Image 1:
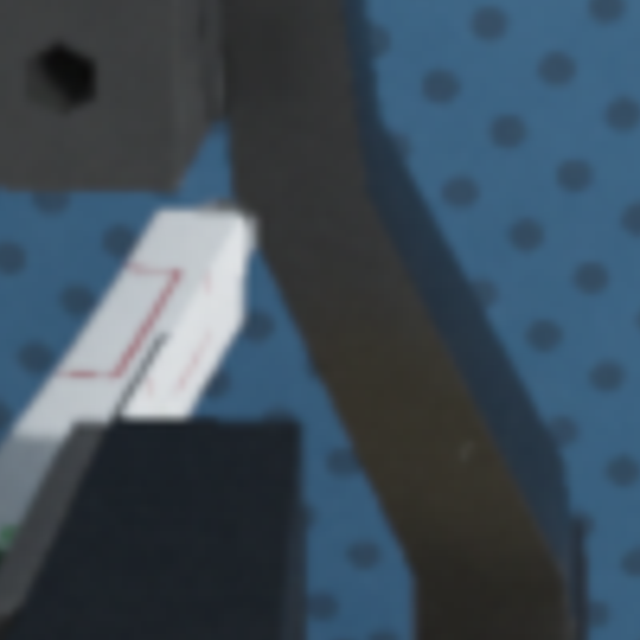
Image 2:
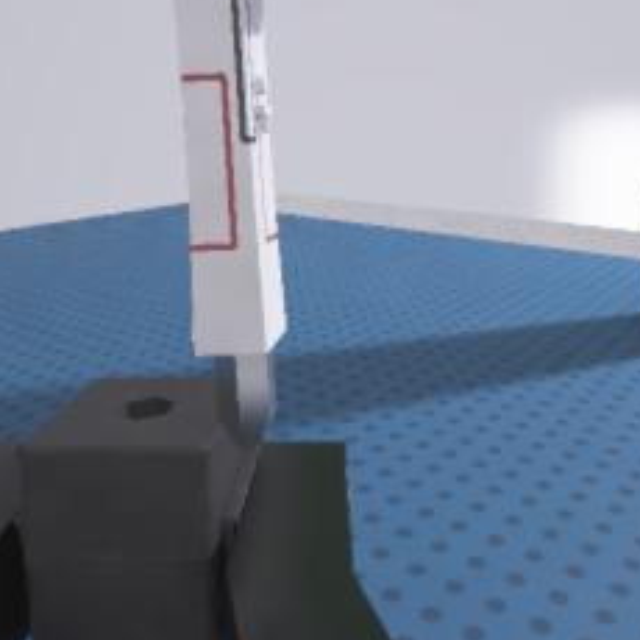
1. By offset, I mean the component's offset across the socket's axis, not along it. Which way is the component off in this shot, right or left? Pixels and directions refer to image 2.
It's off to the right.
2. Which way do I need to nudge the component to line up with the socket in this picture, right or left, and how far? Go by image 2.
Left, 10 mm
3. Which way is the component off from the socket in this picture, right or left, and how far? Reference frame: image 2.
Right, 10 mm
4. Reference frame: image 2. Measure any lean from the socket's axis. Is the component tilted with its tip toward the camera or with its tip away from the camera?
It's tilted 3° with its tip toward the camera.
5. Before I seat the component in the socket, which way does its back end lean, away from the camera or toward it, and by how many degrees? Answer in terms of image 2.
Away from the camera, by 3 degrees.
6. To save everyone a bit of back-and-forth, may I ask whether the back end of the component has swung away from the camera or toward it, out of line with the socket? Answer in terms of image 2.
Away
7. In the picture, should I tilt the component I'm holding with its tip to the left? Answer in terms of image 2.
Yes
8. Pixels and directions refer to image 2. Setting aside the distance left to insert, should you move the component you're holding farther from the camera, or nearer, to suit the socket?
Farther
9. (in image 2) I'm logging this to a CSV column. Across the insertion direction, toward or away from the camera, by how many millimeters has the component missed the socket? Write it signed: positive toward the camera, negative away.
14
